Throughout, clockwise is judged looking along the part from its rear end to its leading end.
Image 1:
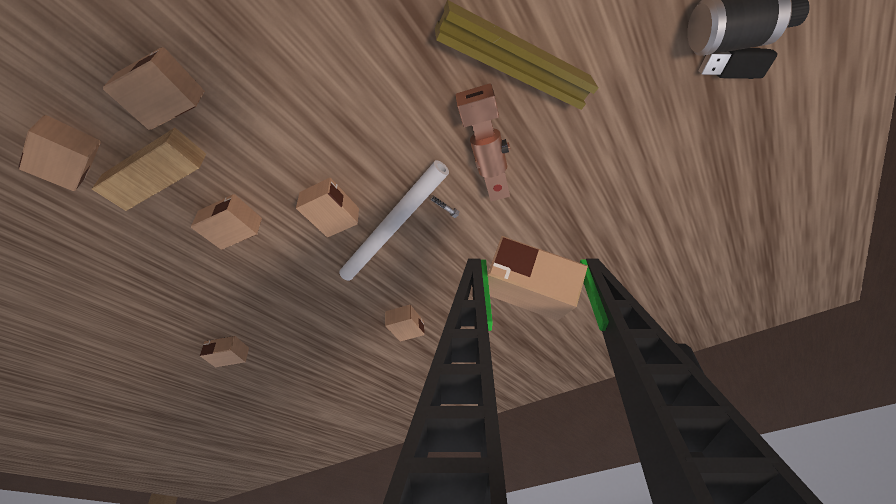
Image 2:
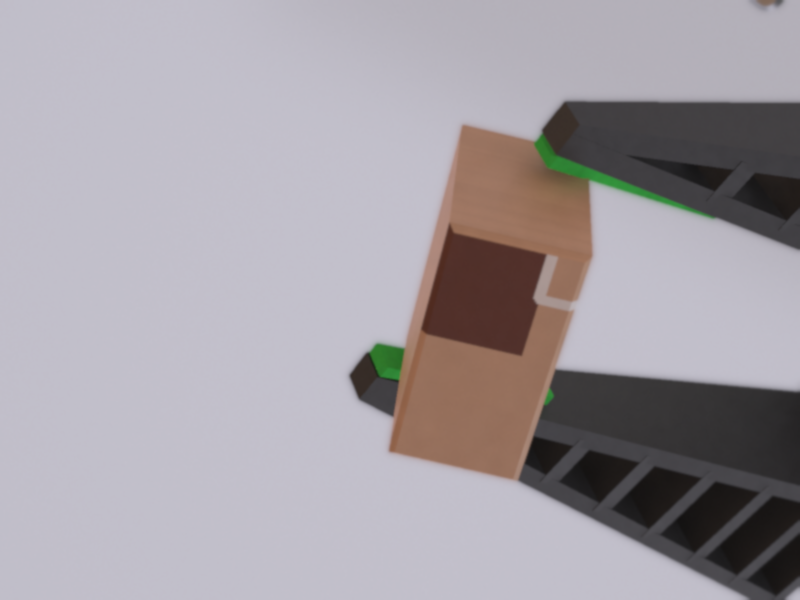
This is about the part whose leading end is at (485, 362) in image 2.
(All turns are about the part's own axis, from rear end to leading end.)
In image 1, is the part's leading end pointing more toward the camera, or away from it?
away

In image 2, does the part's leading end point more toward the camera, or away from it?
toward

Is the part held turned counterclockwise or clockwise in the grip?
clockwise
